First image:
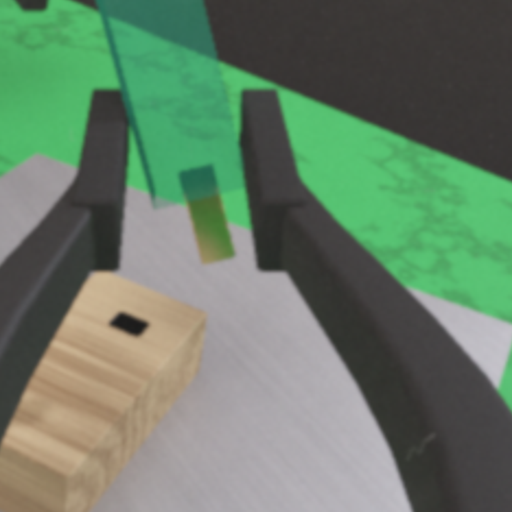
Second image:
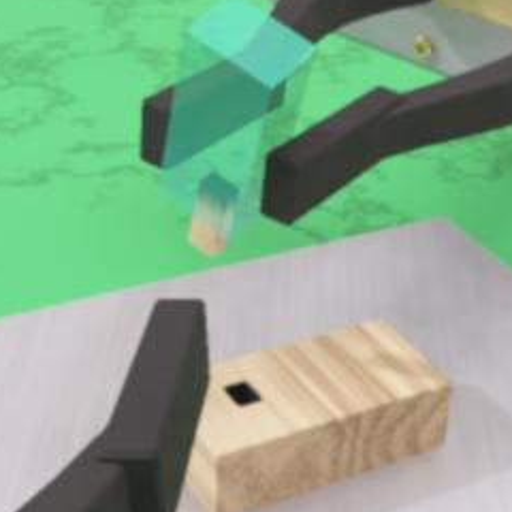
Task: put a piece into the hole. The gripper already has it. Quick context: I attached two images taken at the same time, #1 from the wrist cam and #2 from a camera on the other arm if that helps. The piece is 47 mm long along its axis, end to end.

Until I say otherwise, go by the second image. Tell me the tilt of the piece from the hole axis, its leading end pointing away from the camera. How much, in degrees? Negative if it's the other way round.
23
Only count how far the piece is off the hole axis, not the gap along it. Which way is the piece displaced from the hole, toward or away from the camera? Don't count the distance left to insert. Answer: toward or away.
away
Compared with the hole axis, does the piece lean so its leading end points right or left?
Left
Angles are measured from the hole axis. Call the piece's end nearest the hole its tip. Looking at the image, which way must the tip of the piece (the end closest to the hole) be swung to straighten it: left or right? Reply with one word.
right
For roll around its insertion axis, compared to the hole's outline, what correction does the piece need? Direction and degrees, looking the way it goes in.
Clockwise 29°
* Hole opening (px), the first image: (129, 323)
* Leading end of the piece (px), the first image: (218, 257)
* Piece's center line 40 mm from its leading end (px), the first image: (156, 19)
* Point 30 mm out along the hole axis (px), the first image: (142, 181)
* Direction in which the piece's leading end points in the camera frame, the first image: [0.25, 0.94, 0.22]
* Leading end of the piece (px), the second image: (207, 242)
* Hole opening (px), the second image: (242, 393)
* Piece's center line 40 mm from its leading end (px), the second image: (243, 76)
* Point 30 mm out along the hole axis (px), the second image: (245, 241)
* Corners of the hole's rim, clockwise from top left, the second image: (221, 387), (246, 380), (263, 400), (238, 407)
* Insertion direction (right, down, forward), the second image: [-0.08, 0.82, 0.57]
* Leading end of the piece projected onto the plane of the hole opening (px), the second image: (206, 347)
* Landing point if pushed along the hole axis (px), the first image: (204, 359)
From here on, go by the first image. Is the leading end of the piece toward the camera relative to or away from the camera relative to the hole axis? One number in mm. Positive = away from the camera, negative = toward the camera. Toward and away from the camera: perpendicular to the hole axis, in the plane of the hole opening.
-7.0
